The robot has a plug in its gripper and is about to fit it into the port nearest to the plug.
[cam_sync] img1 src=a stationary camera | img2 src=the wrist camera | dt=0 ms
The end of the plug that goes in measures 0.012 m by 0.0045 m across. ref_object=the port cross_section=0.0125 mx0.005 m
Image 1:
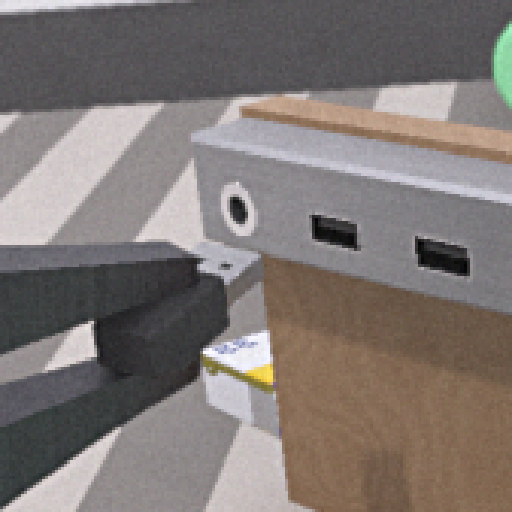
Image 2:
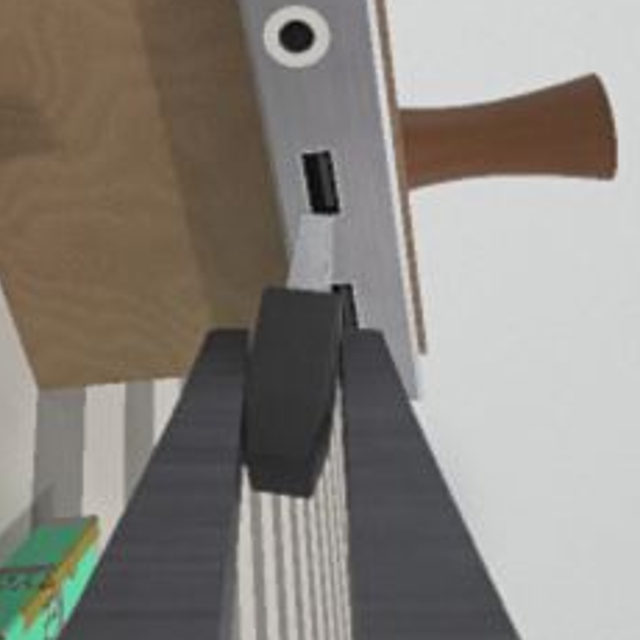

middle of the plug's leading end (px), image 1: (233, 258)
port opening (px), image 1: (334, 232)
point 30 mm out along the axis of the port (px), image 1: (195, 280)
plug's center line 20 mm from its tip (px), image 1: (164, 316)
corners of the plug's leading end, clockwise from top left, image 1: (201, 240), (262, 253), (264, 277), (204, 264)
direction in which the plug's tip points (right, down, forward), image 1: [0.49, -0.52, 0.70]
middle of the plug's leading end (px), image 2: (316, 240)
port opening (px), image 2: (321, 184)
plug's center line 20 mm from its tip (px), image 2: (294, 377)
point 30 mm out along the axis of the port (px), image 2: (319, 314)
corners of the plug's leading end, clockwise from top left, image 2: (299, 211), (332, 215), (333, 266), (302, 263)
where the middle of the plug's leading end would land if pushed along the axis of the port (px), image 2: (318, 165)
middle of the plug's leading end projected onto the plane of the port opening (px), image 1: (320, 228)

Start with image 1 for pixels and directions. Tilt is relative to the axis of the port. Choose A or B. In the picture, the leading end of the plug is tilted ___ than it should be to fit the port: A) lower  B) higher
B

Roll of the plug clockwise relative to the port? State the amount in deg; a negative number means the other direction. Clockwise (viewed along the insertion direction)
8

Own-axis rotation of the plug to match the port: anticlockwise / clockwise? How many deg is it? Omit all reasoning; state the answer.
8 degrees anticlockwise

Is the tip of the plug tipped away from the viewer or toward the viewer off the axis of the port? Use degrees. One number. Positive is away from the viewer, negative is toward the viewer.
12

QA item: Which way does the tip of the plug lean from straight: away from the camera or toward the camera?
The tip leans 12° away from the camera.

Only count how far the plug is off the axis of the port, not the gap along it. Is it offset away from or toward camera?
Away

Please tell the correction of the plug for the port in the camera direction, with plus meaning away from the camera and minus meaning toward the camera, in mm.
-3.4 mm
